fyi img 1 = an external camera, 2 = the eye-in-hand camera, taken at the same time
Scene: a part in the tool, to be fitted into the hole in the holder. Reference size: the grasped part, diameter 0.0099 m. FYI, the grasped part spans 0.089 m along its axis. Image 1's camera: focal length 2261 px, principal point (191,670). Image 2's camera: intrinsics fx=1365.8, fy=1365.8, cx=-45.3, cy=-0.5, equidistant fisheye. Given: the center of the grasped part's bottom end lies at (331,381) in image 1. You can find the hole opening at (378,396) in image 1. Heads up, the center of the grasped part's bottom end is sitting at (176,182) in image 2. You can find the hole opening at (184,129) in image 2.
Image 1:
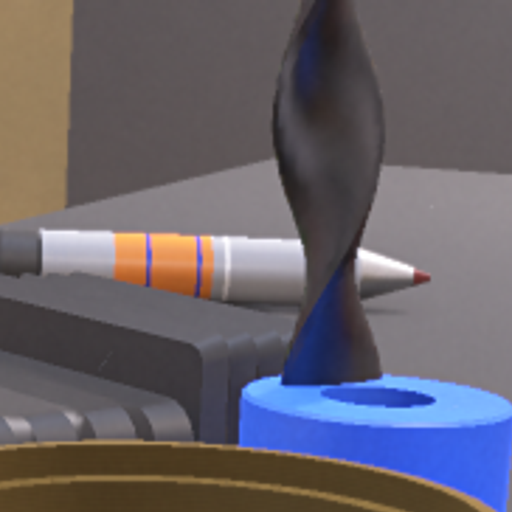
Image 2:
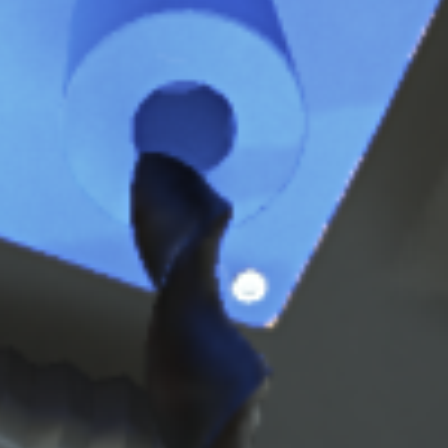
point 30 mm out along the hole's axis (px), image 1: (405,45)
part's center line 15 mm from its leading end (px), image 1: (329,211)
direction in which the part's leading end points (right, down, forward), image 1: [0.03, 0.96, 0.29]
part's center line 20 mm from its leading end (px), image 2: (195,298)
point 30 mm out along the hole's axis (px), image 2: (199,286)
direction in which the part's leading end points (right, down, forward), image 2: [0.06, -0.38, 0.92]
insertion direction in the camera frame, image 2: [0.11, -0.31, 0.94]
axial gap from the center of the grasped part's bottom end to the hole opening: 0.6 mm
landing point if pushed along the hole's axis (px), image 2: (176,179)
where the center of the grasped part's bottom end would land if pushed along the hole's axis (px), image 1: (331,387)

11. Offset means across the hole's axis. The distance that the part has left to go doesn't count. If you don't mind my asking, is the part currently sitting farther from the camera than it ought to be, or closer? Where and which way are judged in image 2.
farther

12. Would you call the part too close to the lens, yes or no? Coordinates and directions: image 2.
No

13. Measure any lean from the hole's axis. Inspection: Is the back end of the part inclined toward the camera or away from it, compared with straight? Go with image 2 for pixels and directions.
The back end is inclined 4.2° away from the camera.

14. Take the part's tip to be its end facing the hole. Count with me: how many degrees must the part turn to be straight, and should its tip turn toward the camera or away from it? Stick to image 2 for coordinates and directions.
4.2 degrees, away from the camera.

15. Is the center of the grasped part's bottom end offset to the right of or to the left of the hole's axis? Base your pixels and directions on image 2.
left

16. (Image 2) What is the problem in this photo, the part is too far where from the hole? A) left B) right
A

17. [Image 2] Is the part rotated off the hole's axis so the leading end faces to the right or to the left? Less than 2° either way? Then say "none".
left

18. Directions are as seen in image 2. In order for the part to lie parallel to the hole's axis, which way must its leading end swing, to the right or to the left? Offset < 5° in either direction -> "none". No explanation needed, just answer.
none

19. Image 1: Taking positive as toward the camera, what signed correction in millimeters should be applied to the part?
+3.3 mm

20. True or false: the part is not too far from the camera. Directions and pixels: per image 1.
False
